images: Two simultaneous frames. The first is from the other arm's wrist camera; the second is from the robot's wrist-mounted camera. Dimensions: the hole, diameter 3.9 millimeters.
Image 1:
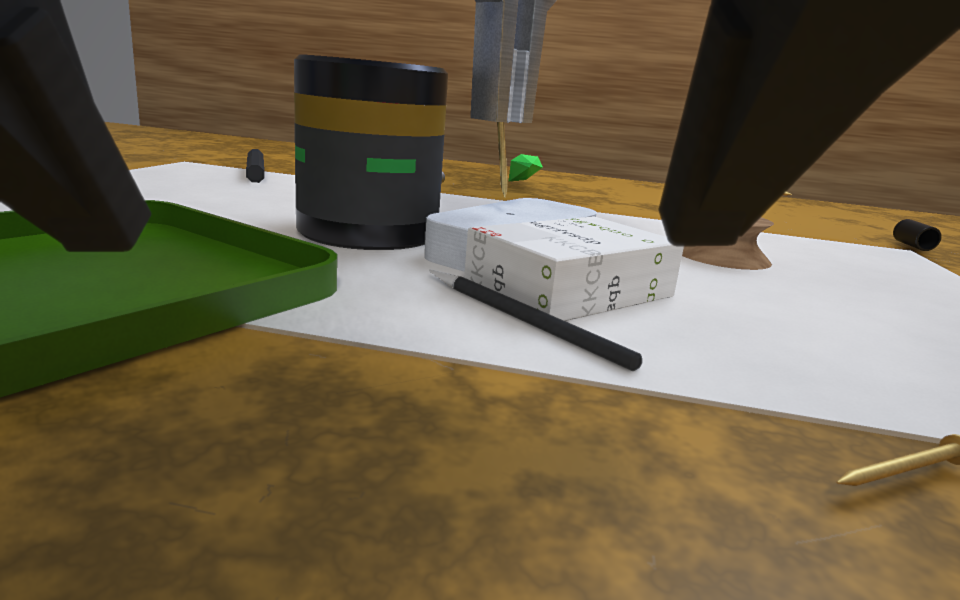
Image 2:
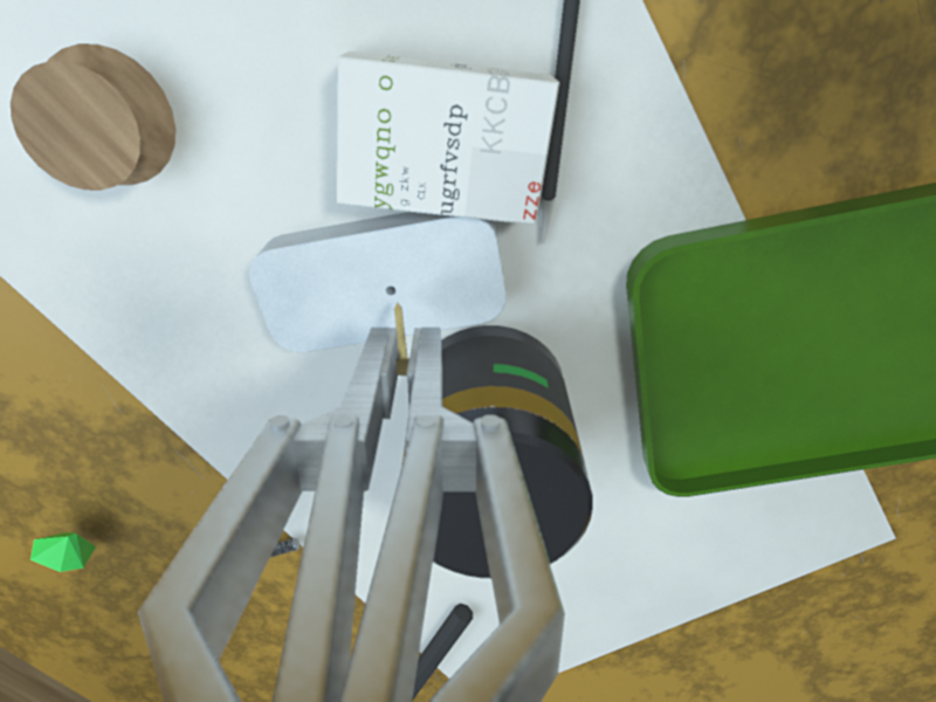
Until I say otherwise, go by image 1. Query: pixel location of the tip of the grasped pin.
[505, 197]
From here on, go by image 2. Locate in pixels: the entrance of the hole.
[390, 290]
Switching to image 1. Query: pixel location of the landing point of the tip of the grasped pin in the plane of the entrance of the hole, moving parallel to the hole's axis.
[503, 213]
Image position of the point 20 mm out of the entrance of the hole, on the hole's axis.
[515, 168]
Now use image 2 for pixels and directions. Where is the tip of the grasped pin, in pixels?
[397, 302]
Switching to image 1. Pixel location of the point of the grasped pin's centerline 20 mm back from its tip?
[502, 151]
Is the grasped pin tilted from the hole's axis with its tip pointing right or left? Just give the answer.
right
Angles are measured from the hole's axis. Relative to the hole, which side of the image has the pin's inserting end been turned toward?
Right
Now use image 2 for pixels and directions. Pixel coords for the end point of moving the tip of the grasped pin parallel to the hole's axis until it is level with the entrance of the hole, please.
[399, 294]
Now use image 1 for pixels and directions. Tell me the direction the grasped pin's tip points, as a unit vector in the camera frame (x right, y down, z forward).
[0.07, 0.93, 0.37]
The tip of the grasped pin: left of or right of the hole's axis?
left
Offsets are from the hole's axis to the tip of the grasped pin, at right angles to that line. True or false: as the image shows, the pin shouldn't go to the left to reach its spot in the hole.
True
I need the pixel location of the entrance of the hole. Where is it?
[510, 213]
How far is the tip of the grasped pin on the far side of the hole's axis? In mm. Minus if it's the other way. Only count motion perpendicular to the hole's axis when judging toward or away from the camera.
-1.3
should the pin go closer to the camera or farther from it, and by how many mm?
farther from the camera, 1.3 mm
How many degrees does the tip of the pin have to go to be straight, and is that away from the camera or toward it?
3°, toward the camera
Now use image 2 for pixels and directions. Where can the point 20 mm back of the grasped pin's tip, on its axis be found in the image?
[400, 332]
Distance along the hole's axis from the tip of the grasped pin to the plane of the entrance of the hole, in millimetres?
7.3 mm
